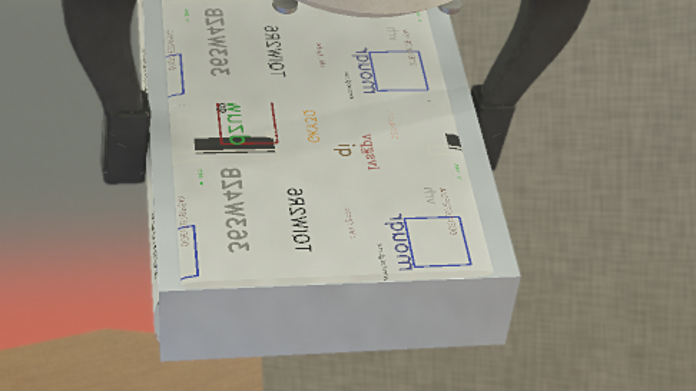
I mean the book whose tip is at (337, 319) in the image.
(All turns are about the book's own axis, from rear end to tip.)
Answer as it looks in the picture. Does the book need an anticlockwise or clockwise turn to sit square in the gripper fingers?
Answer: Clockwise
